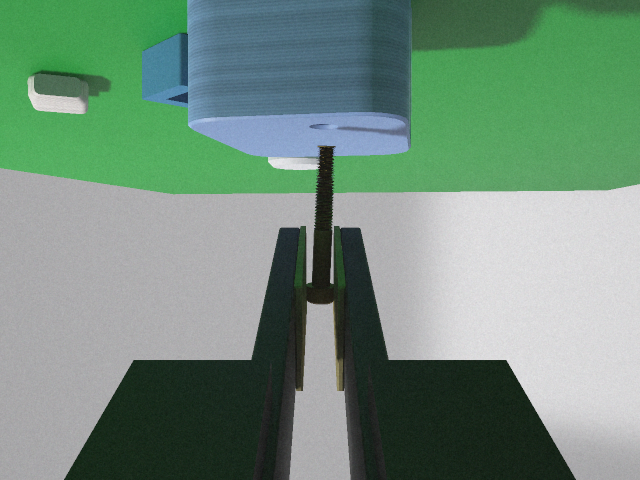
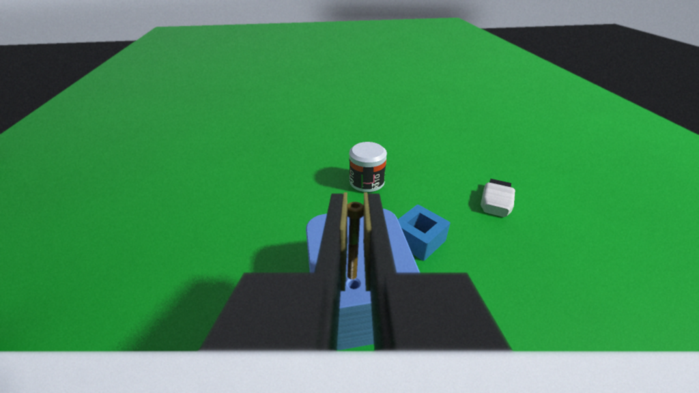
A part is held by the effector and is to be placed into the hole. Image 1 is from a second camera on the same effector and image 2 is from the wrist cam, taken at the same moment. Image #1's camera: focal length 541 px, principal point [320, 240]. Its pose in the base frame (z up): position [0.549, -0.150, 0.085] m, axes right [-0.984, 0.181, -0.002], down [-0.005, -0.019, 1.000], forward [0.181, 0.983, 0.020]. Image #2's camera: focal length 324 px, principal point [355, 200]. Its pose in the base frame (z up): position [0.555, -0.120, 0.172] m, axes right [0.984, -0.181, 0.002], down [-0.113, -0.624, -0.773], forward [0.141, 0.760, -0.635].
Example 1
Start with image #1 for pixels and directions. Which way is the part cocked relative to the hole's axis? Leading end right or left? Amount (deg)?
right, 2°
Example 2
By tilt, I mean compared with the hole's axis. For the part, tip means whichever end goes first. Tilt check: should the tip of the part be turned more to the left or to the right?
left
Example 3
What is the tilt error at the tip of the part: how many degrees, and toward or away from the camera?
9° toward the camera
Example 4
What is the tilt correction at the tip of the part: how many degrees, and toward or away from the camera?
9° away from the camera
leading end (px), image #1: [326, 145]
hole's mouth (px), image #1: [323, 126]
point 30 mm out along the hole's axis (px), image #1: [323, 275]
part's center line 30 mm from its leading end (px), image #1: [320, 288]
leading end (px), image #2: [352, 276]
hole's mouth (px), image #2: [353, 283]
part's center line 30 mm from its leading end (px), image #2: [355, 212]
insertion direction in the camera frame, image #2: [0.00, 0.77, 0.63]
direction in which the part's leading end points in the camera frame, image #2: [-0.04, 0.86, 0.51]
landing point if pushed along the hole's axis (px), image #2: [352, 281]
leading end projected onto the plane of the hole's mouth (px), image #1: [326, 127]
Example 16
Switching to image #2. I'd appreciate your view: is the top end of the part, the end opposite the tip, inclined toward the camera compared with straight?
No
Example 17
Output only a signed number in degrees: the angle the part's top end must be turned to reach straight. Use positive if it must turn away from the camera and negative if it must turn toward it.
-9
